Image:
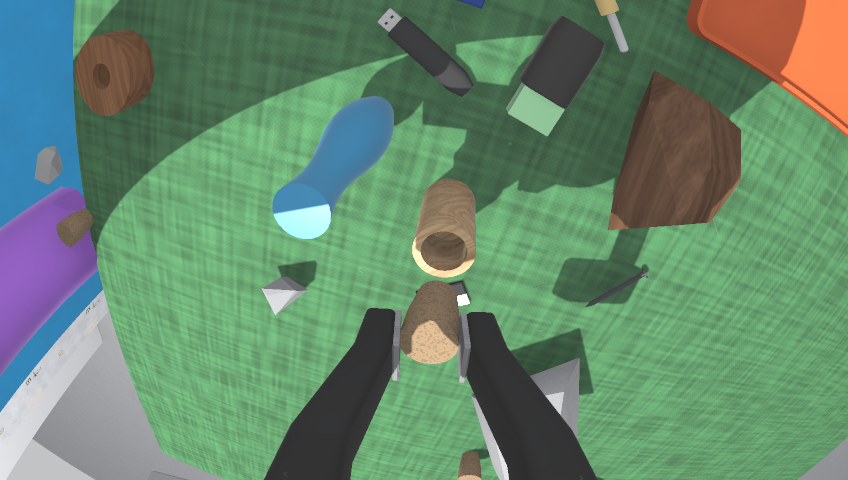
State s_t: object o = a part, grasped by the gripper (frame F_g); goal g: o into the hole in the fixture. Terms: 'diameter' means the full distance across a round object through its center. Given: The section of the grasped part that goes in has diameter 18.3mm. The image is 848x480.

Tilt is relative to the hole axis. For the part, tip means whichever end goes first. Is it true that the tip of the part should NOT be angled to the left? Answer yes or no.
no
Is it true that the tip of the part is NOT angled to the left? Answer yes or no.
yes
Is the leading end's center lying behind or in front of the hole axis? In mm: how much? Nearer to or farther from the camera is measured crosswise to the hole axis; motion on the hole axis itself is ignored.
Behind, 4.2 mm
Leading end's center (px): (437, 296)
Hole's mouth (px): (443, 251)
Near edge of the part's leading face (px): (439, 280)
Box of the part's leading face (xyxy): [417, 280, 457, 311]
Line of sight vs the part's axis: 38 degrees
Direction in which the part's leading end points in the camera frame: [0.14, -0.50, 0.85]
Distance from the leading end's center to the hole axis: 4.2 mm
